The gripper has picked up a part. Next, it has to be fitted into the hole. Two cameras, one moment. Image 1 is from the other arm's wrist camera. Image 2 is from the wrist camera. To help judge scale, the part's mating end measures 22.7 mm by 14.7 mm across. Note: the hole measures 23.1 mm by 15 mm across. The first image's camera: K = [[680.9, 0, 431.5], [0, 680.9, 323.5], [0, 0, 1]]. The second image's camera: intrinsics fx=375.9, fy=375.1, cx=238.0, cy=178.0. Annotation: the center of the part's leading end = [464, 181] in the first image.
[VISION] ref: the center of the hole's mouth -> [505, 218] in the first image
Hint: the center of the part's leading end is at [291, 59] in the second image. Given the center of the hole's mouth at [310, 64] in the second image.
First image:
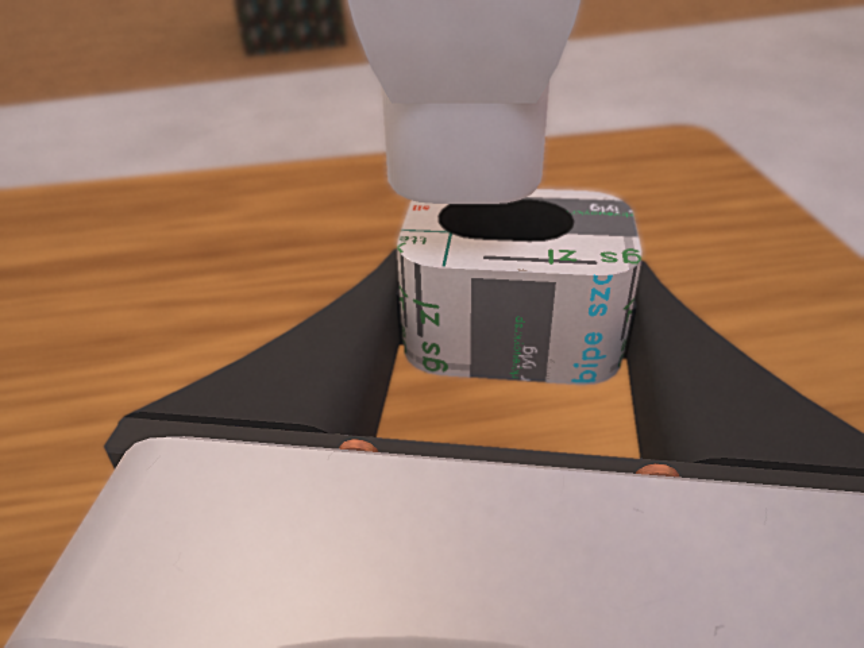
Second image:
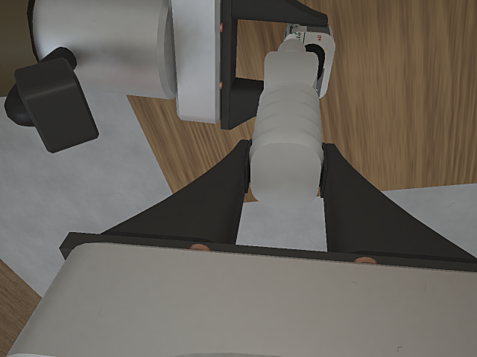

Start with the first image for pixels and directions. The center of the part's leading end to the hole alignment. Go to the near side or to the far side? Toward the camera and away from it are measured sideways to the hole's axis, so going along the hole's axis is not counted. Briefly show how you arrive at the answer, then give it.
The first image: tip at [464, 181], hole at [505, 218]
The second image: tip at [291, 59], hole at [310, 64]
Let g be the gap along the axis, d the offset away from the first image's camera, and s the offset to the right in the first image
s ≈ -6.6 mm
In the first image it looks 5.1 mm out along the axis: 0.88 g + 0.47 d + 0.02 s = 5.1
In the second image it looks -9.5 mm across the axis (right is positive): 0.99 d - 0.14 s = -9.5
Solving: g = 11.6 mm, d = -10.5 mm
Final answer: far side
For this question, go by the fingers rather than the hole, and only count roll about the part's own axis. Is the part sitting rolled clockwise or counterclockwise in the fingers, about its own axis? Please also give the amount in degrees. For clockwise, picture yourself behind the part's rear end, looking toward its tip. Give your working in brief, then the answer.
Across its tip, its midline runs from [392, 181] to [536, 182]
Square in the fingers, that would run from [392, 181] to [536, 182]
So it's rolled about 0°
Final answer: 0 degrees
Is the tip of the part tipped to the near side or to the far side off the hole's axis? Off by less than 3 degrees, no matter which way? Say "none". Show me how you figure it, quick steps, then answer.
Tip at [464, 181]
20 mm back along its center line: [465, 39]
If it were straight, that would be at [465, 39]
The difference has a component of 0.0 px to the near side
At about 2.11 px/mm, that's 0.0 / 2.11 = 0.0 mm
Its rear end leans asin(0.0 / 20) = 0° that way
Final answer: none
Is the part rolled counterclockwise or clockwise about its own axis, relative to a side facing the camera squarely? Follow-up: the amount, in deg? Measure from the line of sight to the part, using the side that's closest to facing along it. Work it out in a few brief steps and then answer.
Across its tip, its midline runs from [392, 181] to [536, 182]
Square to the camera, that would run from [392, 182] to [536, 181]
So it's rolled about 1° clockwise
Final answer: clockwise, 1 degree
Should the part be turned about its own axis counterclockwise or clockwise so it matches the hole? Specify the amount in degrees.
clockwise, 4 degrees
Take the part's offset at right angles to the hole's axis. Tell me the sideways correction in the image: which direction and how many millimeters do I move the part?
Right, 6.6 mm
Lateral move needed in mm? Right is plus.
6.6 mm
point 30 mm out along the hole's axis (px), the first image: [513, 31]
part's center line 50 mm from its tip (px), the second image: [288, 103]
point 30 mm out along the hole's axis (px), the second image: [311, 87]
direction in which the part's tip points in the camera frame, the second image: [0.13, -0.62, 0.78]
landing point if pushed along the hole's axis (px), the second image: [291, 52]
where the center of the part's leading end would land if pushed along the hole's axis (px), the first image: [463, 250]
